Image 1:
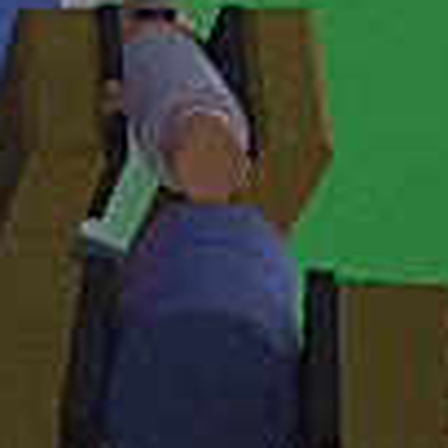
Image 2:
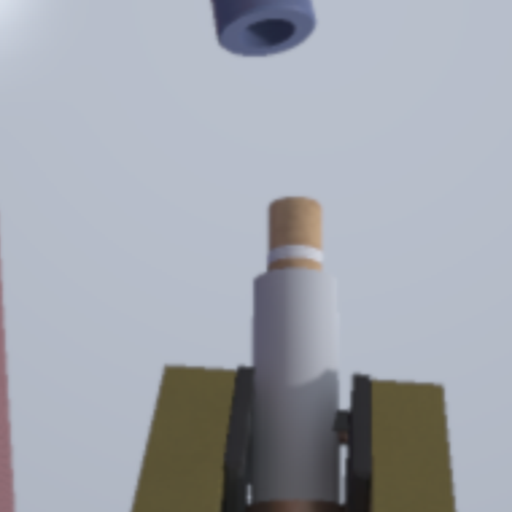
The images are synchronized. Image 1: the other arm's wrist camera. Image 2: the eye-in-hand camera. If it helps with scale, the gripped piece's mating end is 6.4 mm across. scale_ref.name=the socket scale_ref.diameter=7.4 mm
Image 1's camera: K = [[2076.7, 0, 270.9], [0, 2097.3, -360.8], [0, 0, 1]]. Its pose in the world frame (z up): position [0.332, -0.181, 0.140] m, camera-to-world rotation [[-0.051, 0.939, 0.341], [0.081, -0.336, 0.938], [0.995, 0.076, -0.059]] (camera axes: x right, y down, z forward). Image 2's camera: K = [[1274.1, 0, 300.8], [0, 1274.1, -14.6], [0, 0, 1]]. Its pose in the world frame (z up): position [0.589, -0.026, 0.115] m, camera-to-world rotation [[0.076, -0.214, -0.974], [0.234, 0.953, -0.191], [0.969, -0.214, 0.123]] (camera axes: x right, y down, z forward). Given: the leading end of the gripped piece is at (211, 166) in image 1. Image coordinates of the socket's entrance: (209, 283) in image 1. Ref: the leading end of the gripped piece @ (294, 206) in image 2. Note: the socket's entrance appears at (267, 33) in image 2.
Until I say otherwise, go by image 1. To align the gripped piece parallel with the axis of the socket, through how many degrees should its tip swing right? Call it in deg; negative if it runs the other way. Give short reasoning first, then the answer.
Tip at (211, 166)
30 mm back along its center line: (164, 85)
If it were straight, that would be at (217, 85)
The difference has a component of 52.6 px left
At about 10.03 px/mm, that's 52.6 / 10.03 = 5.2 mm
Its rear end leans asin(5.2 / 30) = 10° that way, so its tip points right
Answer: -10

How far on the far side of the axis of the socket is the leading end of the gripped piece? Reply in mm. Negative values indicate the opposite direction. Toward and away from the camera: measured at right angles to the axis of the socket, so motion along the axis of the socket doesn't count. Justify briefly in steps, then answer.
Image 1: tip at (211, 166), socket at (209, 283)
Image 2: tip at (294, 206), socket at (267, 33)
Let g be the gap along the axis, d the offset away from image 1's camera, and s the offset to the right in image 1
s ≈ -0.5 mm
In image 1 it looks 9.4 mm out along the axis: 0.31 g - 0.95 d = 9.4
In image 2 it looks 20.9 mm out along the axis: 0.88 g - 0.48 d + 0.03 s = 20.9
Solving: g = 22.3 mm, d = -2.6 mm
Answer: -2.6
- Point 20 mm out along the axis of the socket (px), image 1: (214, 206)
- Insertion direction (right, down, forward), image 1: [0.01, 0.02, -1.00]
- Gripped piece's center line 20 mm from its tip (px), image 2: (295, 374)
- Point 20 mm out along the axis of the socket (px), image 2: (295, 178)
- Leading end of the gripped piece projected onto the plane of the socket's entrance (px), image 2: (263, 43)
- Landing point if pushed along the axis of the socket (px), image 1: (204, 248)

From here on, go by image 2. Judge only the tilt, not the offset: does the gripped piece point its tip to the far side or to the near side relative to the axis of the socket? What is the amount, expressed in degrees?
Far side, 1°

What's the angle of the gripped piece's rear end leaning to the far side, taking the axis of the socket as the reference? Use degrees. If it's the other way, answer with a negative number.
-1
